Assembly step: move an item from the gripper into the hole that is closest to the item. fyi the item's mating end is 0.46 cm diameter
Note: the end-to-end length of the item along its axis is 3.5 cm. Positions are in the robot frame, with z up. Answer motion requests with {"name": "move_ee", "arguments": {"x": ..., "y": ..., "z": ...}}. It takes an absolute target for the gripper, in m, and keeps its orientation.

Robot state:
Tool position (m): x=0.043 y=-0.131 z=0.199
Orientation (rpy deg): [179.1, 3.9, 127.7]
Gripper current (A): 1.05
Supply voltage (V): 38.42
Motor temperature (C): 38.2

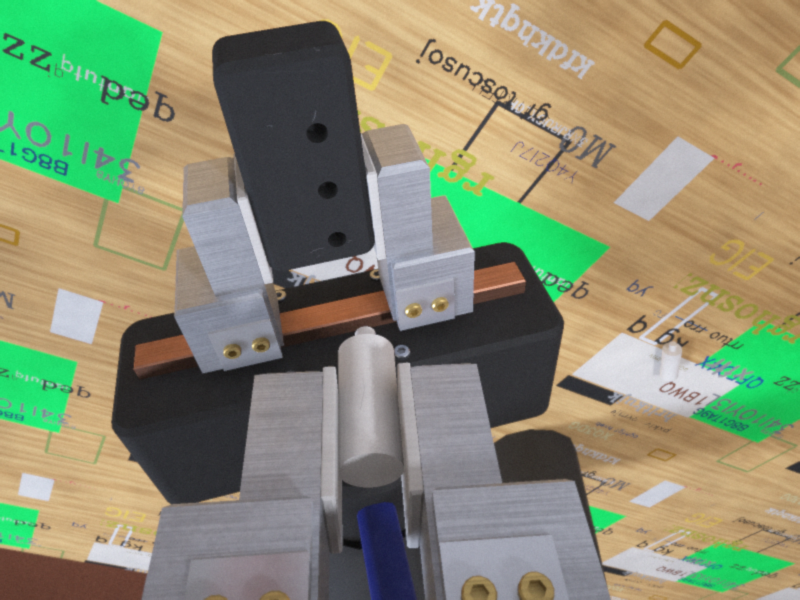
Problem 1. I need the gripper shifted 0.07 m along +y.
{"name": "move_ee", "arguments": {"x": 0.043, "y": -0.061, "z": 0.199}}
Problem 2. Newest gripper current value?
1.05 A
